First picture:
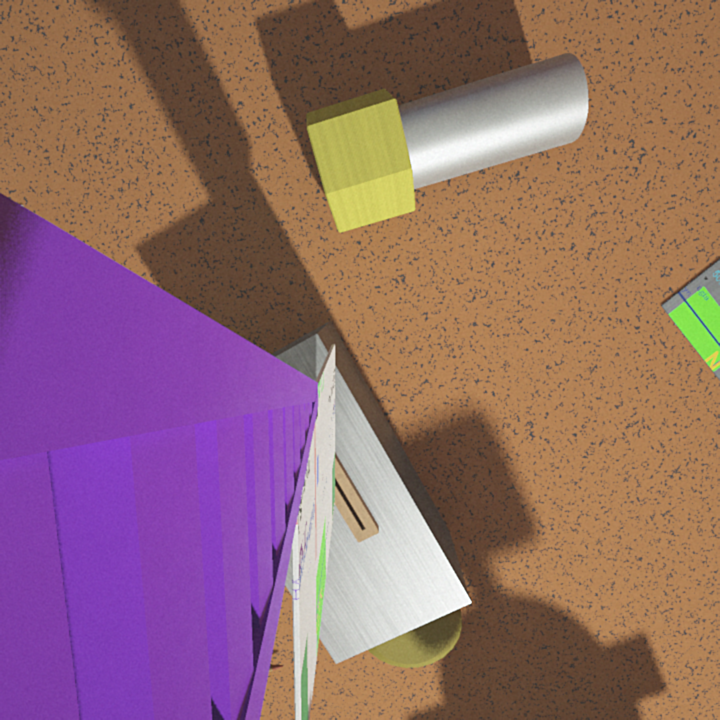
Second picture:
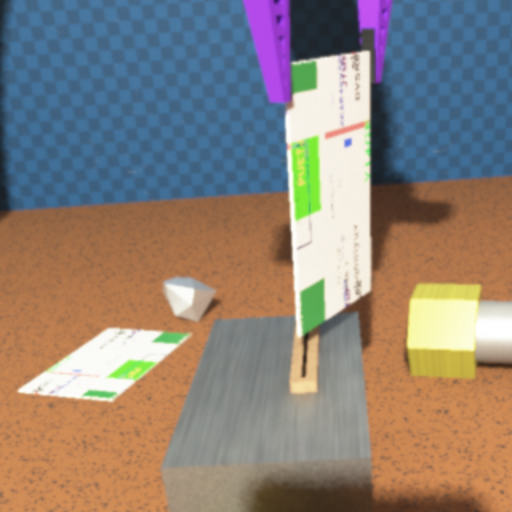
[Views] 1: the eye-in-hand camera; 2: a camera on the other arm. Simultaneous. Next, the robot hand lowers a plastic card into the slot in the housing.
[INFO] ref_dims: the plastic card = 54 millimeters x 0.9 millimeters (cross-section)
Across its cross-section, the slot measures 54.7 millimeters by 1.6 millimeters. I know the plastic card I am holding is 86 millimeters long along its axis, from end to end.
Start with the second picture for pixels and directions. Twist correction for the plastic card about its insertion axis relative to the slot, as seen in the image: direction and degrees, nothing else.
counterclockwise 30°

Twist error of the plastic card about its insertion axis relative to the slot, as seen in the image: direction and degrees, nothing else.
clockwise 30°

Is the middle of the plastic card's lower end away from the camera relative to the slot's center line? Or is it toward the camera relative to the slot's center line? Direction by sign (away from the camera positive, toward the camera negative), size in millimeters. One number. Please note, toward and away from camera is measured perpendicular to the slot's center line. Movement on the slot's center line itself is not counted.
14

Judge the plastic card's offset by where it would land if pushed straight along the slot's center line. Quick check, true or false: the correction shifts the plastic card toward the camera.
True

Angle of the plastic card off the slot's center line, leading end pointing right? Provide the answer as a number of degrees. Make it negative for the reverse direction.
-2

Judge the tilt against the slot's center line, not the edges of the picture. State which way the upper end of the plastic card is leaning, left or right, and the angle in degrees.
Right, 2 degrees
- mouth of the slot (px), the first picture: [327, 468]
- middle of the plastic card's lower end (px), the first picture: [333, 424]
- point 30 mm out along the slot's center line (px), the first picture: [316, 512]
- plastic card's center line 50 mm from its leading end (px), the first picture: [319, 497]
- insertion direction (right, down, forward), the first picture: [0.03, -0.18, 0.98]
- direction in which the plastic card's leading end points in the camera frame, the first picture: [0.00, -0.18, 0.98]
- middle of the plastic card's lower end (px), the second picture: [336, 312]
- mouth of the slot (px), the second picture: [305, 346]
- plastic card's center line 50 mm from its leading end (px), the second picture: [332, 174]
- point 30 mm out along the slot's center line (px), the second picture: [299, 265]
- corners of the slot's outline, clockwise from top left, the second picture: [305, 320], [309, 320], [305, 376], [301, 376]
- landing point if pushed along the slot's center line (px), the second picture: [337, 329]
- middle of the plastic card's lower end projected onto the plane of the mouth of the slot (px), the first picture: [335, 418]

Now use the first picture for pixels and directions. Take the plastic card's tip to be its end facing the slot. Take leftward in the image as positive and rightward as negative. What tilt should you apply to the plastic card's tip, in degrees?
-2°

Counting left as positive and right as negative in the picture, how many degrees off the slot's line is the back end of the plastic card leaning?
-2°
